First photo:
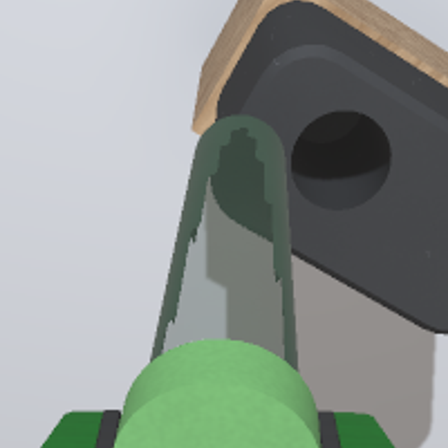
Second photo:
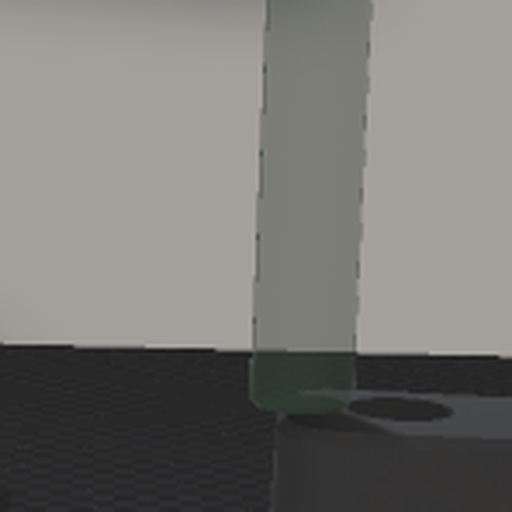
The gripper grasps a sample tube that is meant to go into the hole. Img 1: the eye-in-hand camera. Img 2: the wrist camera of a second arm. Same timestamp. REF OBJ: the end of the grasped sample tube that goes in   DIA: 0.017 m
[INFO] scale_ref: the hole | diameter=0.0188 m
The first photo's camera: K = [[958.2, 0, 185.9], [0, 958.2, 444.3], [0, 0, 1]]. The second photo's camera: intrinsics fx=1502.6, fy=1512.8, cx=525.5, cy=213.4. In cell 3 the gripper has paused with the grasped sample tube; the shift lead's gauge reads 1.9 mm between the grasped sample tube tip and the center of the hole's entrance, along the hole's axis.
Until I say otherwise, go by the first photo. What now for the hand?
Shift the sample tube 19 mm right and 4 mm away from the camera. Then guide it straight in.
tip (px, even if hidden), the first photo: [239, 160]
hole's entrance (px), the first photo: [340, 161]
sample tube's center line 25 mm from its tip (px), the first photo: [236, 204]
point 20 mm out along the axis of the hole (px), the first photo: [350, 196]
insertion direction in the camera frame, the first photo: [0.05, -0.54, 0.84]
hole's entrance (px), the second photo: [400, 409]
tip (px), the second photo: [301, 404]
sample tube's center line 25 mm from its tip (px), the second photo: [308, 254]
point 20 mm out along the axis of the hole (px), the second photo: [408, 294]
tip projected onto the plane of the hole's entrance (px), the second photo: [300, 415]
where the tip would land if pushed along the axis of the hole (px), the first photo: [239, 157]
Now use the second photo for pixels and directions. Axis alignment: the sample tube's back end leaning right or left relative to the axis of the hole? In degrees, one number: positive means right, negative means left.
-1
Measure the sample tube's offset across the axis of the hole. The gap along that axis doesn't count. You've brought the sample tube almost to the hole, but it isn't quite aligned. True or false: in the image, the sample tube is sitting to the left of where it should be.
True
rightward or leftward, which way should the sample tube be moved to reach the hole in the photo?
rightward
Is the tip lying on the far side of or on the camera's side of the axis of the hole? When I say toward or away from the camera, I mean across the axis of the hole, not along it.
camera's side
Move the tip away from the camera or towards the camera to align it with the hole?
away
